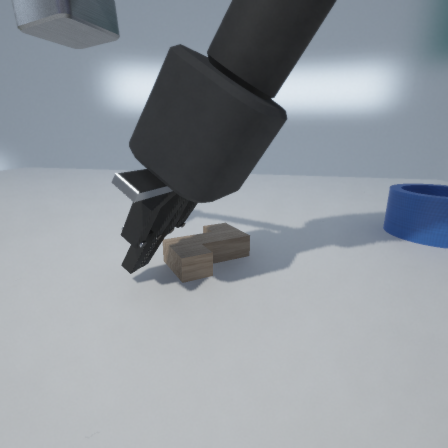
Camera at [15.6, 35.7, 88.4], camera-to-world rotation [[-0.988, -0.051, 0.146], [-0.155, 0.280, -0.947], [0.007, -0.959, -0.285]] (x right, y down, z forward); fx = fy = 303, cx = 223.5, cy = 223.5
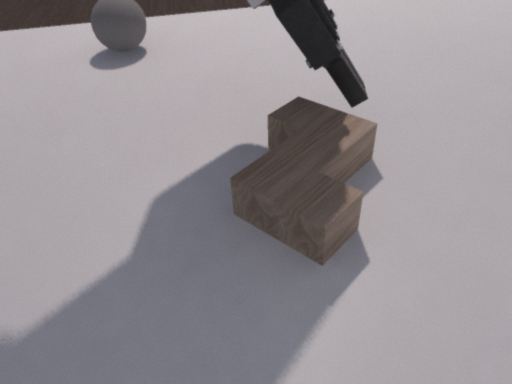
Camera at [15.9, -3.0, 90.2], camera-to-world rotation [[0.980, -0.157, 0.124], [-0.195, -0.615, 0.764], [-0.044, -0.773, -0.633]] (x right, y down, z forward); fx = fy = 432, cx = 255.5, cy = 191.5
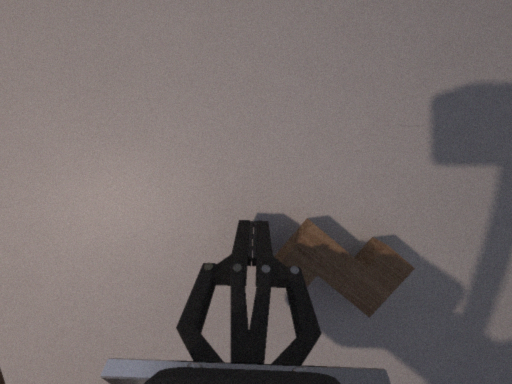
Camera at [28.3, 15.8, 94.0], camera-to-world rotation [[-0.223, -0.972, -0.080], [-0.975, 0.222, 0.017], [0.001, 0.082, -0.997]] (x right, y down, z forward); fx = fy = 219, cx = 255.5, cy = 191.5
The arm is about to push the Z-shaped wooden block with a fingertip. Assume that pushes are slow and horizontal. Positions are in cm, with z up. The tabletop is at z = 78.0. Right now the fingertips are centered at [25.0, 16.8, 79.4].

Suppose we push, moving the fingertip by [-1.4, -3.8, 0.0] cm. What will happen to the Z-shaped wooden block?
It slides, and turns clockwise by about 10° (seen from above).
